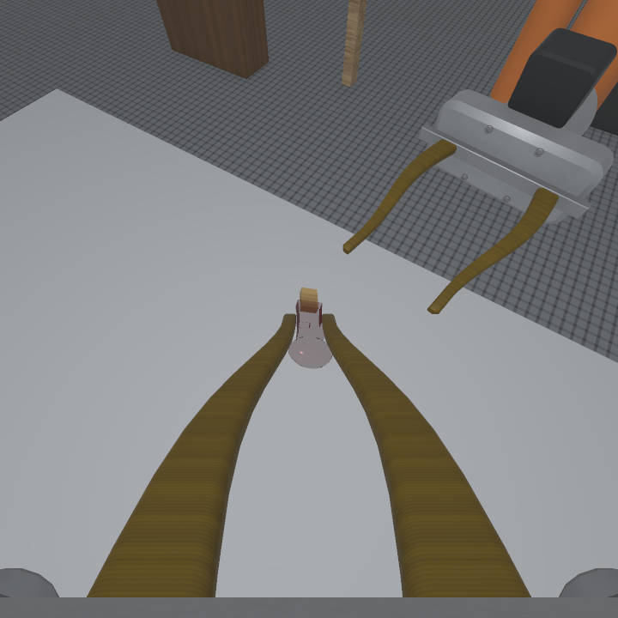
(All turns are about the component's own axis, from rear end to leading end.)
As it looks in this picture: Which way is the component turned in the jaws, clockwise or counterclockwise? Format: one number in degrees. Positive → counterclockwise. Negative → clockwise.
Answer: -14
